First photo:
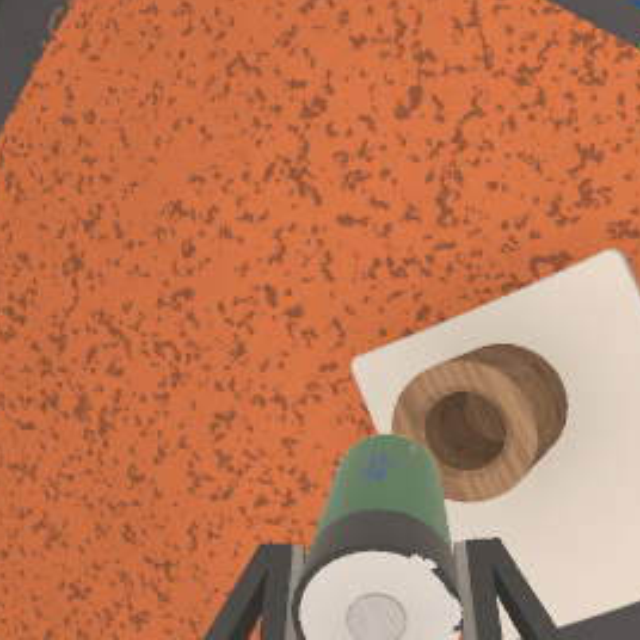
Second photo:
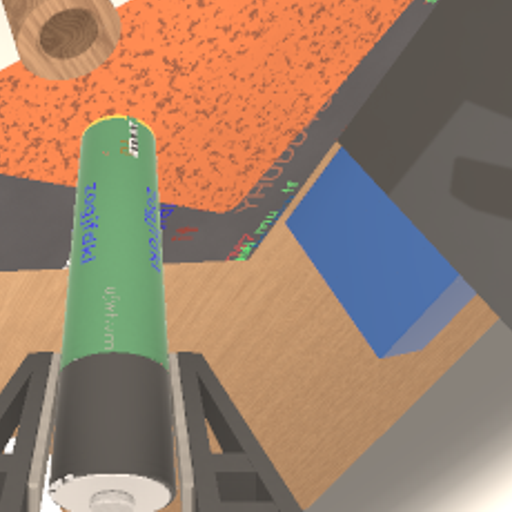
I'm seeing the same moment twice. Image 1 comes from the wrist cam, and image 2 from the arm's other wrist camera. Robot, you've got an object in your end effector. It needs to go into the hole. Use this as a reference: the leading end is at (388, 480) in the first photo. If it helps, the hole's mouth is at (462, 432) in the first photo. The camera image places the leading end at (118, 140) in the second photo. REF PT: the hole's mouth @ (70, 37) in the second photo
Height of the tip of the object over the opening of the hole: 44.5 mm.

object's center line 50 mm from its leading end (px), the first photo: (380, 573)
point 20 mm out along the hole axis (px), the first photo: (433, 452)
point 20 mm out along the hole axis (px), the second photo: (89, 78)
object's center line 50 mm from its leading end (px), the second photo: (114, 375)
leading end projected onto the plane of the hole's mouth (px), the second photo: (70, 37)
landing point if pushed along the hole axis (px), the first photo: (463, 433)

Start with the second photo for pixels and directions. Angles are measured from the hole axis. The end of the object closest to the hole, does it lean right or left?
It leans right.

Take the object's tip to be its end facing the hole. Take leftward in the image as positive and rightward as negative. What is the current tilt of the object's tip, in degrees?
-20°

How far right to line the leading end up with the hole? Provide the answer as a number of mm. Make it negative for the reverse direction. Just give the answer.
0.0

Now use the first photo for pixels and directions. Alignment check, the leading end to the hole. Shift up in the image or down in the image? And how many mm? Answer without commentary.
up, 0.1 mm
